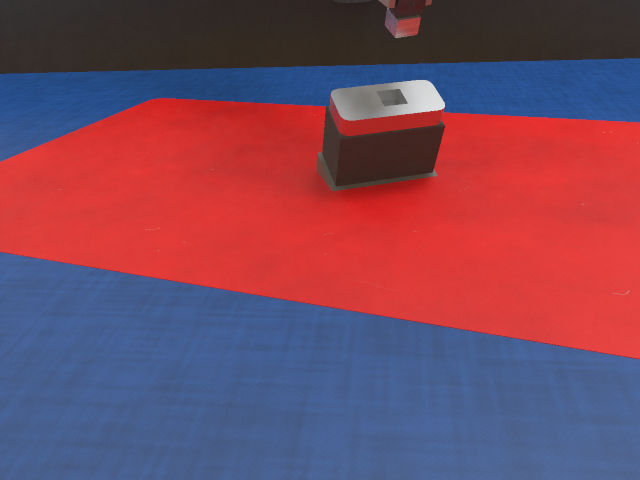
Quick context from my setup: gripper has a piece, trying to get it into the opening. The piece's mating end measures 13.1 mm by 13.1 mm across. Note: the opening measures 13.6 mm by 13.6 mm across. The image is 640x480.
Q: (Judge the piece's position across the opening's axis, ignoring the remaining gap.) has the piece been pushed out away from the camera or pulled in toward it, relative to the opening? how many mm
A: pushed out away from the camera, 21.9 mm
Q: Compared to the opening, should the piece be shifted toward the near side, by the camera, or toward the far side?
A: Toward the near side, 21.9 mm.
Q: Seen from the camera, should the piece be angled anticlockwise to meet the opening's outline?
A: No
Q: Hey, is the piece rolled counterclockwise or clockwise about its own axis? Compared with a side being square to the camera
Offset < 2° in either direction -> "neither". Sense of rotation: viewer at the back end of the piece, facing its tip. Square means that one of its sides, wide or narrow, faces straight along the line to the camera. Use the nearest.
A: Counterclockwise
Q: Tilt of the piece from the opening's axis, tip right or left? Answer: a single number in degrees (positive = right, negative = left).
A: 0
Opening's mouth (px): [392, 97]
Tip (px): [400, 30]
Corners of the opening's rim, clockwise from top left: [376, 91], [399, 88], [408, 103], [384, 106]
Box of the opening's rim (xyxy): [376, 88, 408, 106]
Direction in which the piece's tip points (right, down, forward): [-0.06, 0.66, 0.75]
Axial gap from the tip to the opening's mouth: 27.1 mm
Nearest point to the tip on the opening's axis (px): [399, 53]
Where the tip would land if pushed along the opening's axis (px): [393, 74]
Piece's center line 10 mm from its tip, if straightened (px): [403, 12]
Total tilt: 1°
